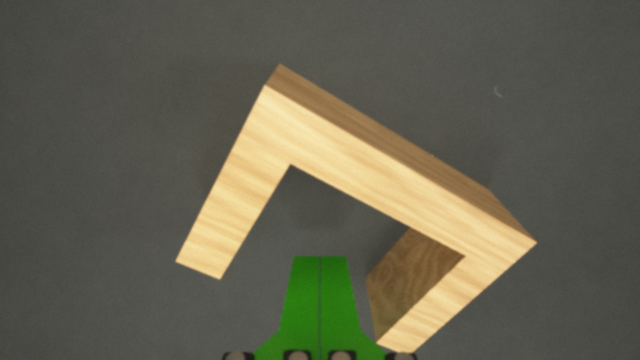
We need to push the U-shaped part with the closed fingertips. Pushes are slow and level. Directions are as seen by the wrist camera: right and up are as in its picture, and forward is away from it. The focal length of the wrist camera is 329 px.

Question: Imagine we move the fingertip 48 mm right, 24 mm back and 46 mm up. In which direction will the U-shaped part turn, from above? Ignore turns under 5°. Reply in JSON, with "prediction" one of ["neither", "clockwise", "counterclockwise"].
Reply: {"prediction": "counterclockwise"}

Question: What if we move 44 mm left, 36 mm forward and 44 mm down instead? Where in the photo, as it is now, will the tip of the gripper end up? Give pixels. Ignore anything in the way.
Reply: (226, 343)
